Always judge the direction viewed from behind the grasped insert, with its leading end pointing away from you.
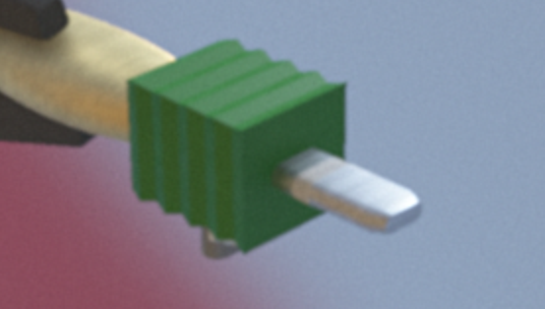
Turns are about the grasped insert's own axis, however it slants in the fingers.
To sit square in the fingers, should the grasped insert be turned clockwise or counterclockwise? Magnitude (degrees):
clockwise, 15°
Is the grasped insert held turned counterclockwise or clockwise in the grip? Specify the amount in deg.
counterclockwise, 15°
